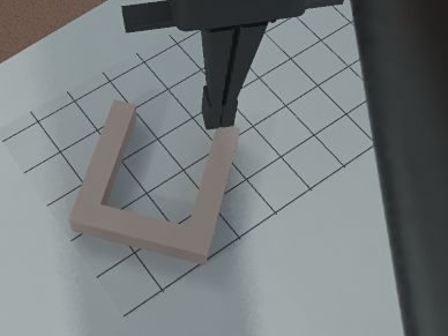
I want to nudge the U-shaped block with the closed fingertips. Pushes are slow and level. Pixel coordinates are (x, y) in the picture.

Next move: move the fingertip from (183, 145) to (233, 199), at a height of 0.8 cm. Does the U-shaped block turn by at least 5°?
Yes
